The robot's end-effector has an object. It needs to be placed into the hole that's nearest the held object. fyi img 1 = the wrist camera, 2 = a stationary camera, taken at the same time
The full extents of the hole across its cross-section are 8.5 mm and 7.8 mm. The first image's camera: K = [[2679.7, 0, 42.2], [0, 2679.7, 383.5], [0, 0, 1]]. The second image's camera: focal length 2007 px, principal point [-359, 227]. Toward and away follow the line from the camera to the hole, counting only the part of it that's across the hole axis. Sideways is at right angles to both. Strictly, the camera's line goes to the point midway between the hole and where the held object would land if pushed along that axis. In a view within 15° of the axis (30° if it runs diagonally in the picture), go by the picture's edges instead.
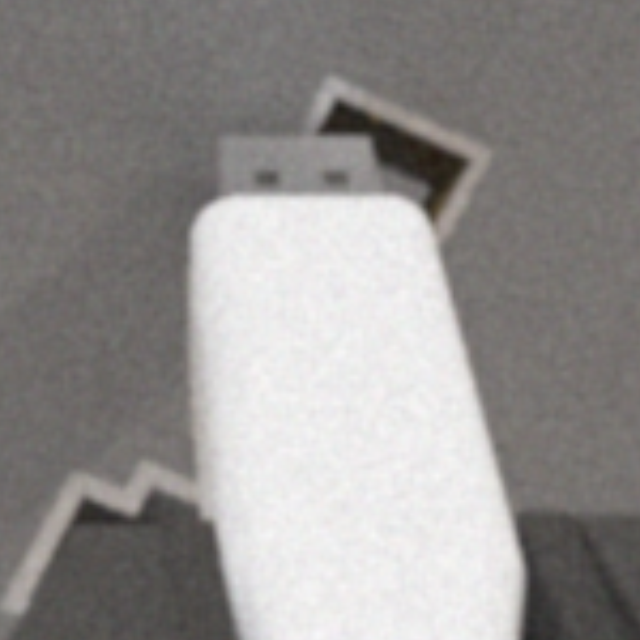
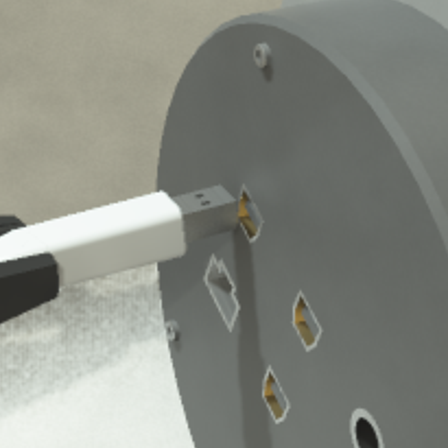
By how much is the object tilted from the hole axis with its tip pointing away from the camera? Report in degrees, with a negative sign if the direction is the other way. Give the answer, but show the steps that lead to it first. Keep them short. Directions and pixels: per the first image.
Tip at [291, 197]
30 mm back along its center line: [337, 475]
If it were straight, that would be at [367, 423]
The difference has a component of 39.7 px further from the camera
At about 20.54 px/mm, that's 39.7 / 20.54 = 1.9 mm
Its rear end leans asin(1.9 / 30) = 4° that way, so its tip points nearer to the camera
=> -4

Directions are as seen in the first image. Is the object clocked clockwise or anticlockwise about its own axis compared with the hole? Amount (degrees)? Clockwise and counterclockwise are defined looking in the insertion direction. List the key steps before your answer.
Across its tip, its midline runs from [216, 198] to [365, 197]
Matched to the hole, that would run from [225, 168] to [356, 227]
So it's rolled about 26° anticlockwise
=> Anticlockwise, 26°

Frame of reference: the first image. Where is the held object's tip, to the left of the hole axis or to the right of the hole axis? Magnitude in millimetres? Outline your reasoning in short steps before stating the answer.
Tip at [291, 197], hole at [370, 189]
Gap along the axis ≈ 1.8 mm
Pushed straight in, it lands at [287, 187]
Its miss has a component of 76.8 px to the left
Scale that way ≈ 18.43 px/mm
Offset = 76.8 / 18.43 = 4.2 mm
=> Left, 4.2 mm

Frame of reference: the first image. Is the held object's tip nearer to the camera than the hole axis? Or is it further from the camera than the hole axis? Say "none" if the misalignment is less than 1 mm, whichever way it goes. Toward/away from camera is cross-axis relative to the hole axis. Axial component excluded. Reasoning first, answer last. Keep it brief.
The first image: tip at [291, 197], hole at [370, 189]
The second image: tip at [230, 208], hole at [248, 216]
Let g be the gap along the axis, d the offset away from the first image's camera, and s the offset to the right in the first image
s ≈ -4.2 mm
In the first image it looks -1.3 mm out along the axis: 0.35 g + 0.93 d + 0.04 s = -1.3
In the second image it looks 3.2 mm out along the axis: 0.92 g + 0.06 d - 0.39 s = 3.2
Solving: g = 1.8 mm, d = -1.9 mm
=> Nearer
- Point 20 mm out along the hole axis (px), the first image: [428, 325]
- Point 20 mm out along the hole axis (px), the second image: [156, 235]
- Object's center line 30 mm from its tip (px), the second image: [91, 244]
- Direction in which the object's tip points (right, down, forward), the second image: [0.97, -0.25, 0.05]
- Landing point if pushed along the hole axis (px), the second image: [238, 206]

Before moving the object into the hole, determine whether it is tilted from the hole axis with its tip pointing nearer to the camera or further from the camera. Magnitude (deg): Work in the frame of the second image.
Nearer, 4°

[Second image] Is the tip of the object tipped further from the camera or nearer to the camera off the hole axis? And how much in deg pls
Nearer, 4°
